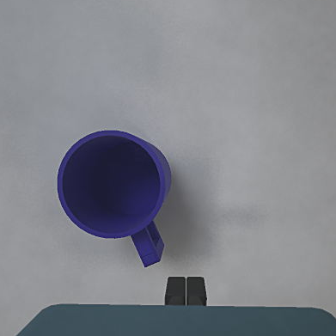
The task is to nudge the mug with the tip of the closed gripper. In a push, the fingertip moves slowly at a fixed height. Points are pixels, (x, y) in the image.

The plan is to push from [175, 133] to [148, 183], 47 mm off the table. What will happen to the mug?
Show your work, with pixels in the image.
In the image, it goes mostly down.
The center of mass is at [127, 187]. Projected to the push's height, it's at [123, 189].
The push's line passes right of the center of mass.
Pushing down, right of the center of mass, turns it clockwise.
Answer: It slides, and turns clockwise by about 20° (seen from above).
